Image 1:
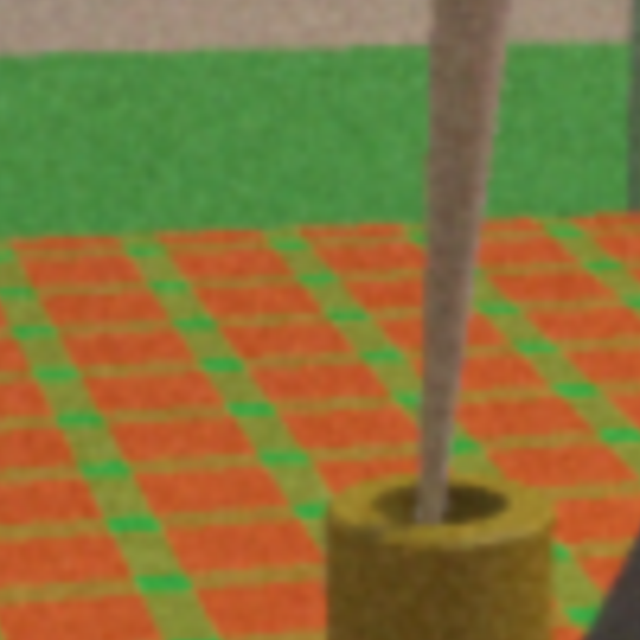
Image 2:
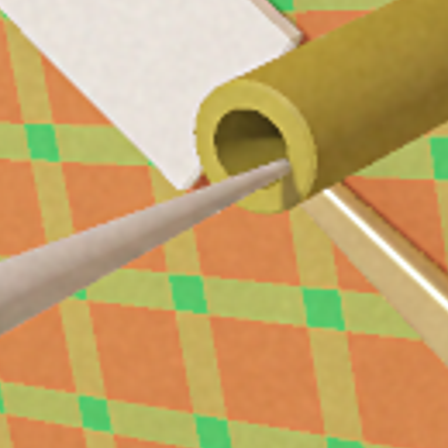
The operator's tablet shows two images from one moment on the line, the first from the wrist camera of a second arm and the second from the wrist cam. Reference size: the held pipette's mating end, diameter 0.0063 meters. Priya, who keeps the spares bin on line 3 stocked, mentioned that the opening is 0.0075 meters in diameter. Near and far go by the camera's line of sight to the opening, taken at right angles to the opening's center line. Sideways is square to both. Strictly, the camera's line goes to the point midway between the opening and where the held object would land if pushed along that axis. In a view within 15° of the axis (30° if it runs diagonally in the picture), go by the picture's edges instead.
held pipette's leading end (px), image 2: x=284, y=166
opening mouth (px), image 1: x=440, y=503
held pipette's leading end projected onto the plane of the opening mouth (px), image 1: x=429, y=524
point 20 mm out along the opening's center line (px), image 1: x=441, y=140
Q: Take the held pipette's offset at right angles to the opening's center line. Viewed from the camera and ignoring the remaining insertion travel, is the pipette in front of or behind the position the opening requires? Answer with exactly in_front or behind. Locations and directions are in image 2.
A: in_front
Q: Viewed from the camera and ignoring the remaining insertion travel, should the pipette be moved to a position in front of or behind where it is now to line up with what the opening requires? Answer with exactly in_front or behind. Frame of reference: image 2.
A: behind
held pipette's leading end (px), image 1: x=429, y=520
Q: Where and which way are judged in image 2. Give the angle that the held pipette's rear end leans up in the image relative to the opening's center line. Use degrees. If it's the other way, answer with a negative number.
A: 2
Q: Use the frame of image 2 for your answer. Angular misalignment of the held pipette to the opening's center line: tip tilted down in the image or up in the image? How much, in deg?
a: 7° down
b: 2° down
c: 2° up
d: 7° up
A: b
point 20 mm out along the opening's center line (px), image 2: x=101, y=226
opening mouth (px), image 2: x=250, y=149
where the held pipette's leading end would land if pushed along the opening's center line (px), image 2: x=285, y=165
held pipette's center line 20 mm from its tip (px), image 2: x=142, y=231
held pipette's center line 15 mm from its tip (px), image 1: x=451, y=248
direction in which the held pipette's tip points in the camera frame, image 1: [-0.13, 0.94, 0.30]
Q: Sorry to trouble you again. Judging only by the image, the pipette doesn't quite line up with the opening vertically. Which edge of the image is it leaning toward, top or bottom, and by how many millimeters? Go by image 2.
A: Bottom, 2.6 mm
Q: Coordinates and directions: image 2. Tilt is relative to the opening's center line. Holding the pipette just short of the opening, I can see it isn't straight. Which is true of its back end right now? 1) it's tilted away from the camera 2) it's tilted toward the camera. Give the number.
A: 2
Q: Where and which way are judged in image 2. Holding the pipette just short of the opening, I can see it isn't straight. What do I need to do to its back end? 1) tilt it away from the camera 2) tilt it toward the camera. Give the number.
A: 1
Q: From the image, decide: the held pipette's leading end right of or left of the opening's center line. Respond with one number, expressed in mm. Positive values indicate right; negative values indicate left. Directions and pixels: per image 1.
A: -0.6
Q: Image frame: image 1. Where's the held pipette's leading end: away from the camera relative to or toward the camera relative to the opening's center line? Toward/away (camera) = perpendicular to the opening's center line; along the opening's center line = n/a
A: toward
